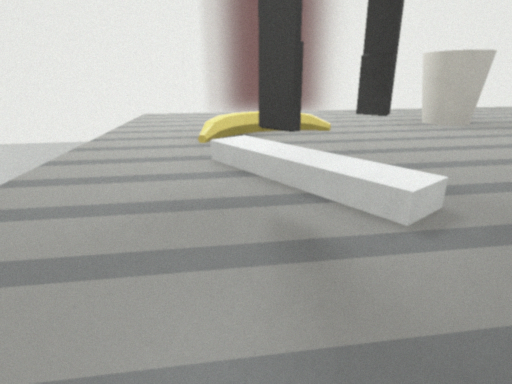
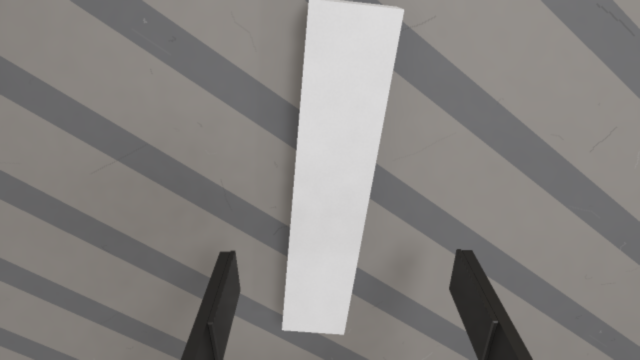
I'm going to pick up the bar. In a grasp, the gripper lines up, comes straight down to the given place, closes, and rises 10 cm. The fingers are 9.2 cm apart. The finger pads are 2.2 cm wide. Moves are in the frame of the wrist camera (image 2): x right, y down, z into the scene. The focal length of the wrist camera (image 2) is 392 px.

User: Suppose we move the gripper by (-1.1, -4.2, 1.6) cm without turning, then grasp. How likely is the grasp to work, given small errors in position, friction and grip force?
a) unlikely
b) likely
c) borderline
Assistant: b

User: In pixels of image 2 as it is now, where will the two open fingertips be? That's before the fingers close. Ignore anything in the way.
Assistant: (222, 174) and (417, 173)

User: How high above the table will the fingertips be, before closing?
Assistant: 0.5 cm

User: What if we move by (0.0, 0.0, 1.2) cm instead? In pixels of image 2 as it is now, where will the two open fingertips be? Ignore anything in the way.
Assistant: (243, 264) and (443, 263)
